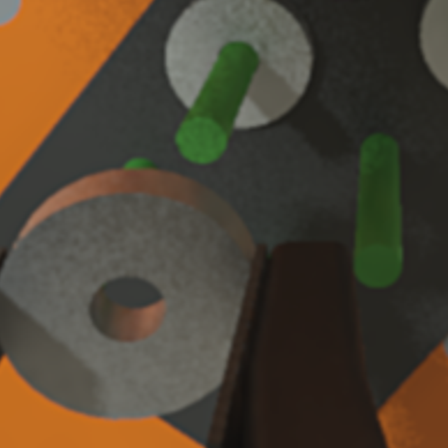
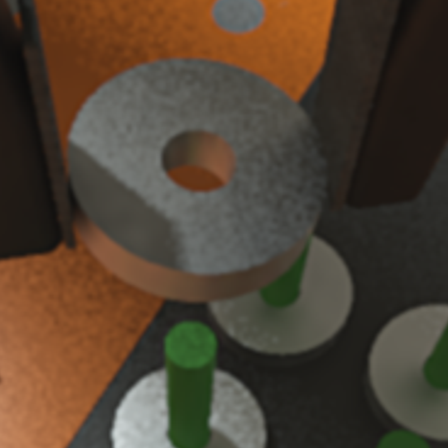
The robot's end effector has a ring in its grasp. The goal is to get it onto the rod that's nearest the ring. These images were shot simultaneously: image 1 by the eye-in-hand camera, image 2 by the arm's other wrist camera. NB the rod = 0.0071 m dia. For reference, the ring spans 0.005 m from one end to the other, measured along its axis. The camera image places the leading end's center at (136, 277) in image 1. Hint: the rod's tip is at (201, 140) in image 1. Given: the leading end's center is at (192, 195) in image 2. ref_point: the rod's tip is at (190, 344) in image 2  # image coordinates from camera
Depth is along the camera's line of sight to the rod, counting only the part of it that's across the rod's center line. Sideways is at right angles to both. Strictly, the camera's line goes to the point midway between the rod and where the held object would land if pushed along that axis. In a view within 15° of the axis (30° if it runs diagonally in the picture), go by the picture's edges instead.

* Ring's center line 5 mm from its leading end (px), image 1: (128, 307)
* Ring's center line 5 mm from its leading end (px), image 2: (198, 162)
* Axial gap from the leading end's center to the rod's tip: 32 mm
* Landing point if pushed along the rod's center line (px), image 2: (190, 344)
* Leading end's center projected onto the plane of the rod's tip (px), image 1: (200, 140)
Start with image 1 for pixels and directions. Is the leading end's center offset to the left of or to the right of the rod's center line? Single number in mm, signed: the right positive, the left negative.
0
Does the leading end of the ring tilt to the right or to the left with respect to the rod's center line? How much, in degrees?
5° left
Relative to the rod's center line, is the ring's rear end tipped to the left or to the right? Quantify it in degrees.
5° right
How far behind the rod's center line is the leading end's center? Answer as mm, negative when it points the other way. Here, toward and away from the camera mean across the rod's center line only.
0
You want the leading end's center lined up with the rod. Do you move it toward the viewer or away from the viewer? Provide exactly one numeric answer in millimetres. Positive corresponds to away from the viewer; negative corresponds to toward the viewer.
0
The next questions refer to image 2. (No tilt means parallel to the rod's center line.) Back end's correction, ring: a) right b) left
b
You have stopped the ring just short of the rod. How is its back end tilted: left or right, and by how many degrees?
Right, 6°
